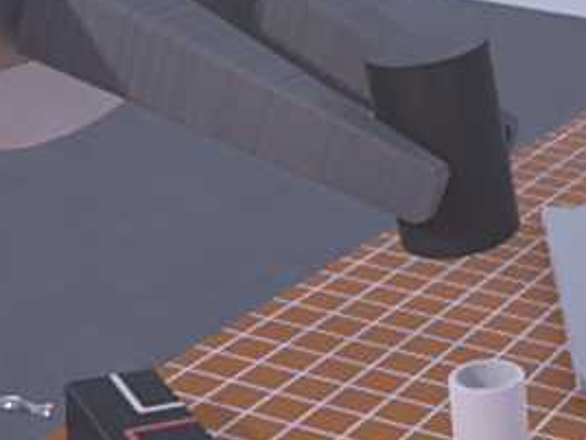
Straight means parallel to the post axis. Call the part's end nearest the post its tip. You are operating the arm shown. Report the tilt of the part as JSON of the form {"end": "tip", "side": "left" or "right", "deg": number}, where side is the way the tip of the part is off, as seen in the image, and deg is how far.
{"end": "tip", "side": "right", "deg": 6}
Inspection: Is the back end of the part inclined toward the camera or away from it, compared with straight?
The back end is inclined 3° toward the camera.
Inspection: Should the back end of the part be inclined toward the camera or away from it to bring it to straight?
The back end should be inclined 3° away from the camera.
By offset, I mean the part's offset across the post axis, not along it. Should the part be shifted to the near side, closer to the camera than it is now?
No
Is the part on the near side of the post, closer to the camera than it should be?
Yes
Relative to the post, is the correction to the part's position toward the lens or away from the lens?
Away from the lens
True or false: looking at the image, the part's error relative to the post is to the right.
False
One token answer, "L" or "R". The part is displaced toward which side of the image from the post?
L
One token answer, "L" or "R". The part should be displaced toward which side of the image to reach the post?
R
